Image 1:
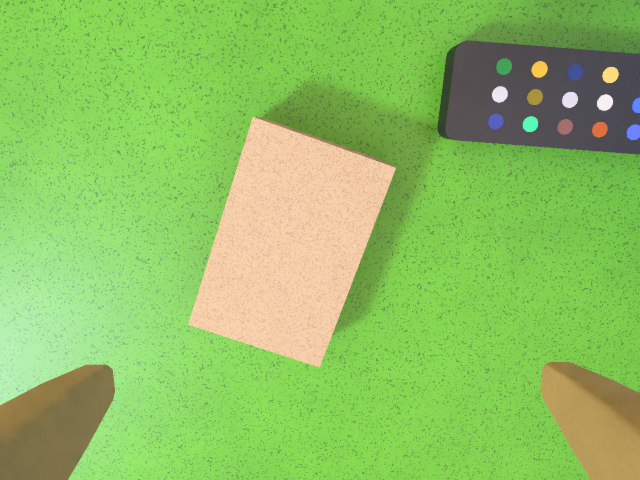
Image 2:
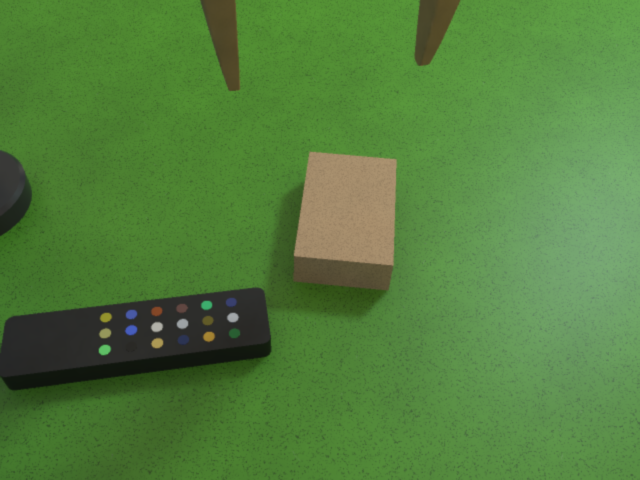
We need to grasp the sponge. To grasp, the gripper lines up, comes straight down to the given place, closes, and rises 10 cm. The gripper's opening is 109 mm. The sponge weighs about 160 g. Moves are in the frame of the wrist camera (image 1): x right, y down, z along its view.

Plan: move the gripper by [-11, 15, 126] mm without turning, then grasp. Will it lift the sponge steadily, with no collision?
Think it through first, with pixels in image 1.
Open fingertips: [193, 342] and [411, 341]
Their height above the table: 22 mm
Way in: clear.
The fingers overlap it by 7 mm from their tips.
They meet a corner or a slope.
That's too steep for friction to hold.
Answer: No.

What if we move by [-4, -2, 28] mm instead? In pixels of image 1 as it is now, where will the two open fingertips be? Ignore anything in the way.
[138, 349] and [489, 347]
